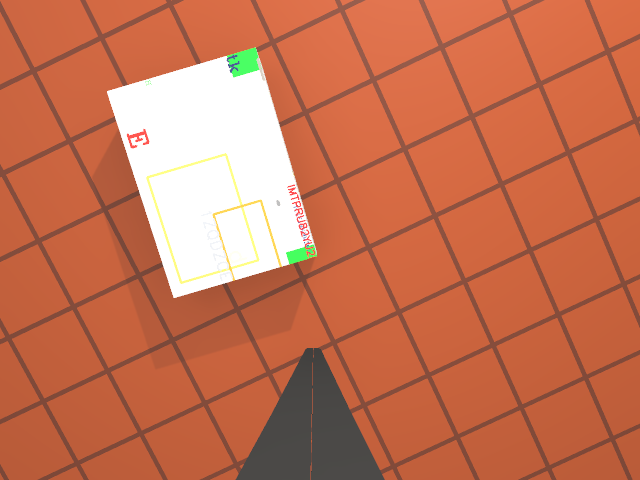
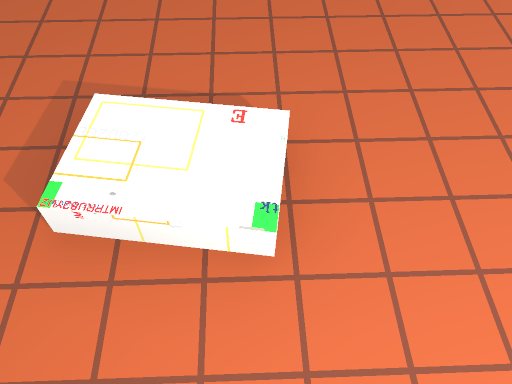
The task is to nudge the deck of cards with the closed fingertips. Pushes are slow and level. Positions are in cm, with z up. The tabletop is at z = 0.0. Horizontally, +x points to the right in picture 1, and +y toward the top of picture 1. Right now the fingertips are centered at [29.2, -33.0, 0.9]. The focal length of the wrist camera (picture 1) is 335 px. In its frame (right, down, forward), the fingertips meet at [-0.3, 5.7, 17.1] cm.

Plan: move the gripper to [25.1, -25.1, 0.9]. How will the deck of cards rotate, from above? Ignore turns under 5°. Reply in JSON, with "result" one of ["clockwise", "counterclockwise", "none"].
{"result": "none"}

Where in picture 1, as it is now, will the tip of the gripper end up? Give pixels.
[230, 196]

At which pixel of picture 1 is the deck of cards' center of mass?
[219, 178]
